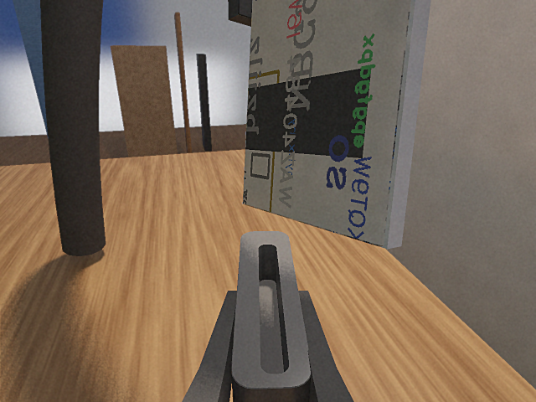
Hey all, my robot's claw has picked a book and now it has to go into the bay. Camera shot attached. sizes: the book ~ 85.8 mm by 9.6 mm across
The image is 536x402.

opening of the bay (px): (270, 293)
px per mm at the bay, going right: 2.2
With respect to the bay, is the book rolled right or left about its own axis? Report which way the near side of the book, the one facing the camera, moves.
right
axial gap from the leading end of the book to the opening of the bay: 37.8 mm
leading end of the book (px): (303, 220)
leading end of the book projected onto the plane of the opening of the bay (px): (300, 294)
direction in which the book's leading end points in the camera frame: [-0.06, 0.99, 0.15]
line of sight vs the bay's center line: 51 degrees
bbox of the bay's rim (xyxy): [258, 244, 287, 372]
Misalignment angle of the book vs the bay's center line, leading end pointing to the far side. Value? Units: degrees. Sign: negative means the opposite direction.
-15
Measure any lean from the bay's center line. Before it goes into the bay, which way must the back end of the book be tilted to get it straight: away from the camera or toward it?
The back end must be tilted 15° toward the camera.
